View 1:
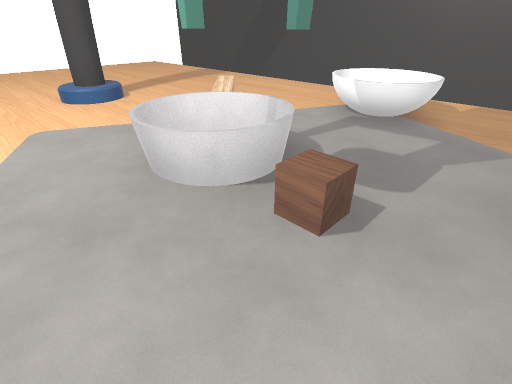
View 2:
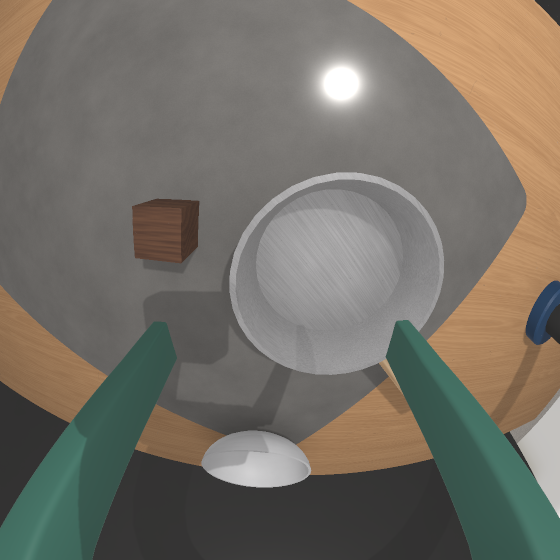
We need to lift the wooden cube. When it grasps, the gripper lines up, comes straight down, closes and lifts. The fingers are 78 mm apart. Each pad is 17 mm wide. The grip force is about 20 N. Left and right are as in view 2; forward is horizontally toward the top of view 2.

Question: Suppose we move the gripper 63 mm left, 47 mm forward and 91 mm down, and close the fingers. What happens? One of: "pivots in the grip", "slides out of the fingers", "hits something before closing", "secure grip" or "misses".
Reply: slides out of the fingers

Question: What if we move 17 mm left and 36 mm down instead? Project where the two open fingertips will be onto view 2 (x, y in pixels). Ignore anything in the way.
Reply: [167, 294] and [328, 294]

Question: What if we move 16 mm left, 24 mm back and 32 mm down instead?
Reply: [175, 337] and [326, 339]

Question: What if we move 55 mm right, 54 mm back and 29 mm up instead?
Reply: [319, 483] and [470, 448]

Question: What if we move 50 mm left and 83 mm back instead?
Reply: [139, 436] and [262, 453]

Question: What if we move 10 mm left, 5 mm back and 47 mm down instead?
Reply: [189, 292] and [337, 292]

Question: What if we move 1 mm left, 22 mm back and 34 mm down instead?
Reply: [203, 333] and [355, 332]

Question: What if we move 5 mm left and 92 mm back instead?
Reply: [207, 455] and [336, 456]
